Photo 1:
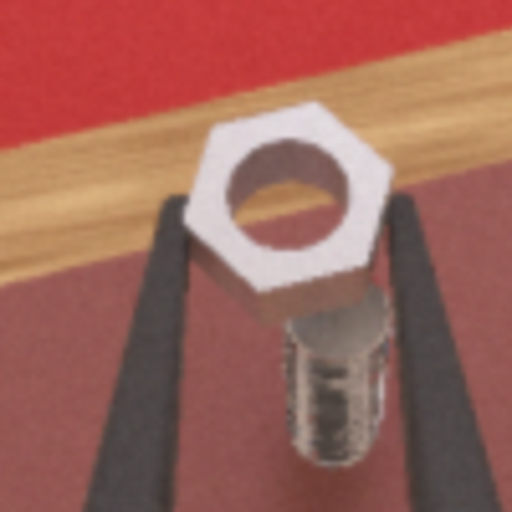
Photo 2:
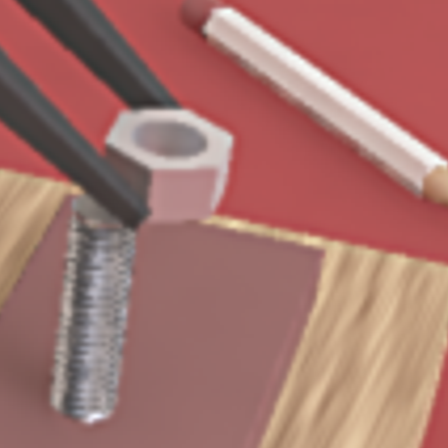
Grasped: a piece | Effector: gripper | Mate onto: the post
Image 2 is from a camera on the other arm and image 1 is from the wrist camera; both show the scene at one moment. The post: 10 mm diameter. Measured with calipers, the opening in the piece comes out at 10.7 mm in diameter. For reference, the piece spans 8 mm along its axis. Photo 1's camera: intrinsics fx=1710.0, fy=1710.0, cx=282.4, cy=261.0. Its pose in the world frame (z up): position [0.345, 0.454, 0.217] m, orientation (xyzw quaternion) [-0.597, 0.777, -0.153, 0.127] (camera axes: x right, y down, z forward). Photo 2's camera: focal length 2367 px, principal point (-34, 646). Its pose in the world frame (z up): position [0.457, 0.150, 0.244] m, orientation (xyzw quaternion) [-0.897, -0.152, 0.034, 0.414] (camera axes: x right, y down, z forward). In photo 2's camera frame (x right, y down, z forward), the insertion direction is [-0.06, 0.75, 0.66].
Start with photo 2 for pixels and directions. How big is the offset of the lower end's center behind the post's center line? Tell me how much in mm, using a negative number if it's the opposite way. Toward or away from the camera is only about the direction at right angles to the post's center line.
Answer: 1
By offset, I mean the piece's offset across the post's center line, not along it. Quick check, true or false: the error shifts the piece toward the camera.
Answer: False
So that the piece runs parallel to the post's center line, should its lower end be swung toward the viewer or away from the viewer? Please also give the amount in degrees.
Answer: 0°
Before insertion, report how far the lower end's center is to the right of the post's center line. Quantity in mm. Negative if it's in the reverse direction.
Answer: 7
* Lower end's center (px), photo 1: (290, 235)
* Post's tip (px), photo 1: (337, 311)
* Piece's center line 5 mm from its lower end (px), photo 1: (289, 212)
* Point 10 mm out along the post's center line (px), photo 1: (339, 268)
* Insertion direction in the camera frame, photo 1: [0.02, 0.39, 0.92]
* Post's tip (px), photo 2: (105, 206)
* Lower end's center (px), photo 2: (161, 193)
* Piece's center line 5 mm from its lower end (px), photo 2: (166, 161)
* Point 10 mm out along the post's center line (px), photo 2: (113, 143)
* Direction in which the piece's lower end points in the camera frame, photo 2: [-0.08, 0.75, 0.65]
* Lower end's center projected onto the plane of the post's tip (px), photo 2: (159, 209)
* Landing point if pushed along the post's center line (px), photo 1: (290, 247)
